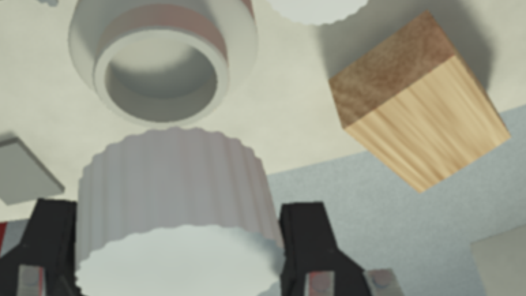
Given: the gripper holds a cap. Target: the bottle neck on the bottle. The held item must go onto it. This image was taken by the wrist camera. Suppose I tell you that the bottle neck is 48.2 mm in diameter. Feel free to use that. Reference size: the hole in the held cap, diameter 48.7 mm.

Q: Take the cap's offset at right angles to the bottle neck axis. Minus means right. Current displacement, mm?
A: -5 mm
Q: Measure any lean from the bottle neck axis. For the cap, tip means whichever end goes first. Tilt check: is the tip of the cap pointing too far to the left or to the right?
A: left
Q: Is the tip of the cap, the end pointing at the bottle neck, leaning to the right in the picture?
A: No
